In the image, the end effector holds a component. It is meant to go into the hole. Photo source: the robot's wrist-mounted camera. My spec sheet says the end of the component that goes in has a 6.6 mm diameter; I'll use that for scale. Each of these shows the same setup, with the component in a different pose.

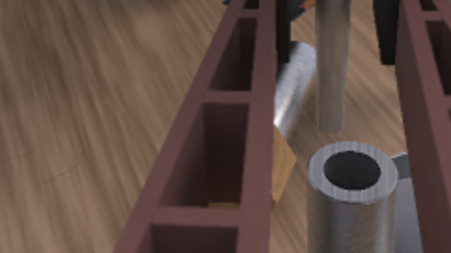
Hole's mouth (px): (351, 170)

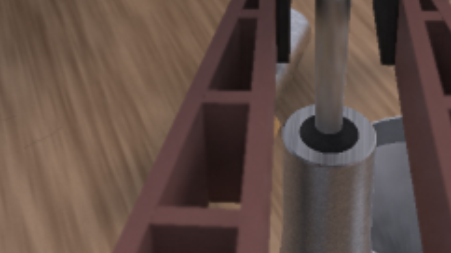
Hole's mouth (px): (328, 132)

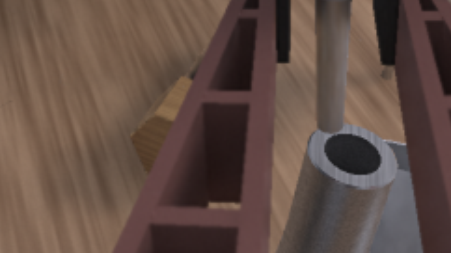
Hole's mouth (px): (352, 153)

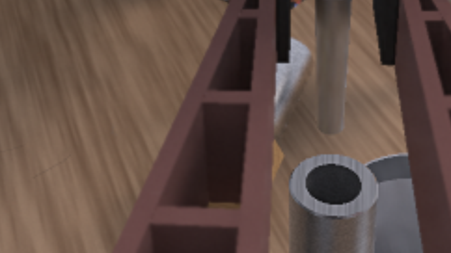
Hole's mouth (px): (333, 183)

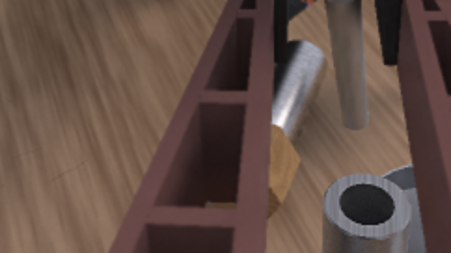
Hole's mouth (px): (366, 203)

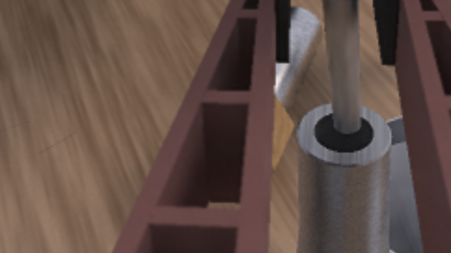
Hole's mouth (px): (343, 131)

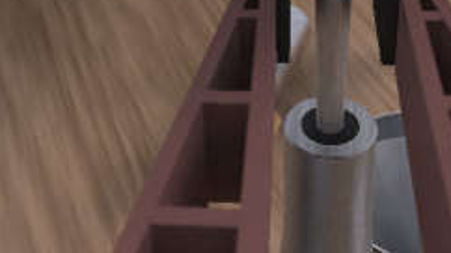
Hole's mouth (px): (329, 124)

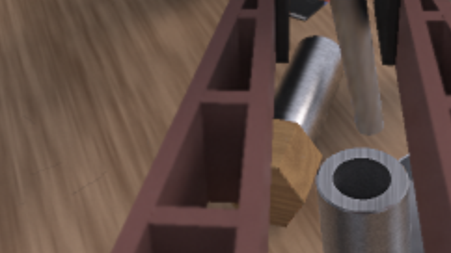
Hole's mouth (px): (361, 178)
